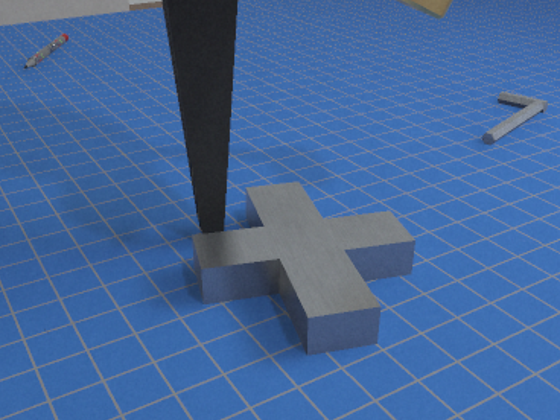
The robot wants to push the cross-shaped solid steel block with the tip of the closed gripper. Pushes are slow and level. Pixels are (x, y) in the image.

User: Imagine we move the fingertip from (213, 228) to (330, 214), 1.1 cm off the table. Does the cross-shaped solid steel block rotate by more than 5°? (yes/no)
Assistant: yes

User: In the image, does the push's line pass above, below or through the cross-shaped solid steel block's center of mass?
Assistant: Above it

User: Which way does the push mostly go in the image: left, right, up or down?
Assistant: right
